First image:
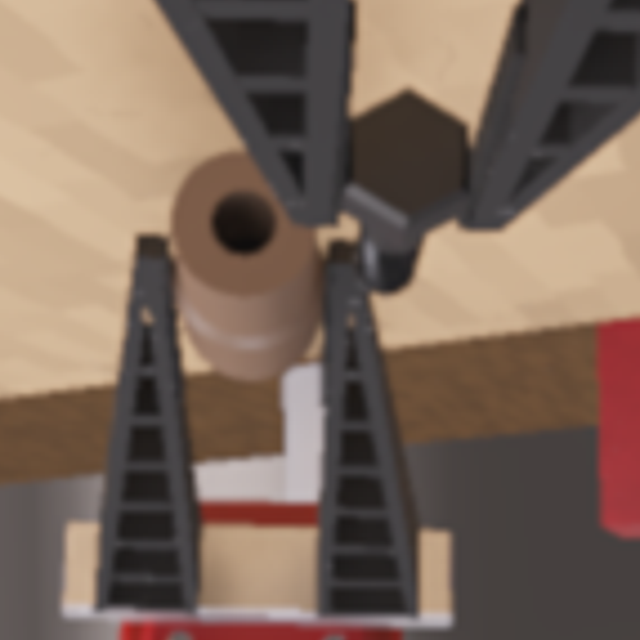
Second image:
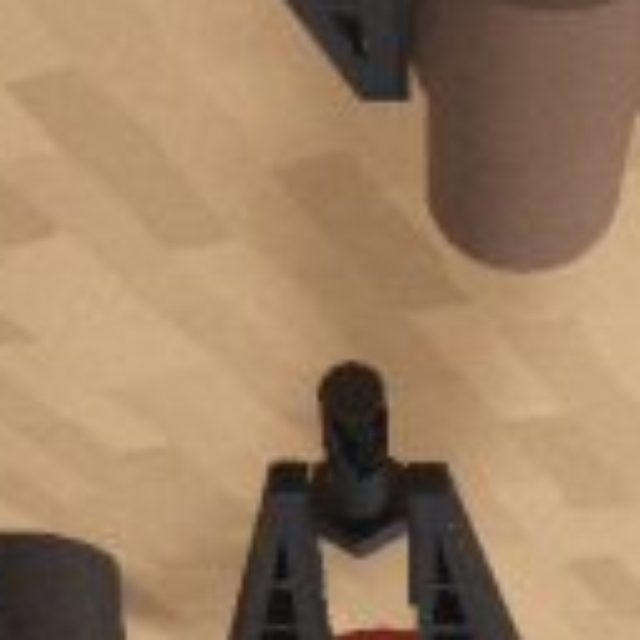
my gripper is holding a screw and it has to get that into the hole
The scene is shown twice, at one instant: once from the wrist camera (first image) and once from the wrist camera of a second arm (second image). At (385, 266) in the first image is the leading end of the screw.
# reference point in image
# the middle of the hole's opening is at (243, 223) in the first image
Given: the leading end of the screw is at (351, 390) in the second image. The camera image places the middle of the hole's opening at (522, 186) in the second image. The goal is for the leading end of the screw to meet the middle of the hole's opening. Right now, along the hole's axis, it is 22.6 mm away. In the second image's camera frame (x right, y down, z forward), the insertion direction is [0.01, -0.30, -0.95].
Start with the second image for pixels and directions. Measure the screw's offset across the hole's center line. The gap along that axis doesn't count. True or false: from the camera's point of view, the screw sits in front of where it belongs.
True
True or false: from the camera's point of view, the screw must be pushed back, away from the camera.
True
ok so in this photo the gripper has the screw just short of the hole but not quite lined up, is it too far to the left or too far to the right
too far to the left
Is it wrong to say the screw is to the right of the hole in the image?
Yes
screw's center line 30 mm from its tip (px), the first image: (403, 176)
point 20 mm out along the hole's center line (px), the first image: (238, 168)
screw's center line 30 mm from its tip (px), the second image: (359, 494)
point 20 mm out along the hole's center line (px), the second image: (512, 284)
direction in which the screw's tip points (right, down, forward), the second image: [0.01, -0.30, -0.95]
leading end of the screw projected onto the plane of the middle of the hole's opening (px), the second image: (344, 290)
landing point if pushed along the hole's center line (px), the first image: (375, 316)
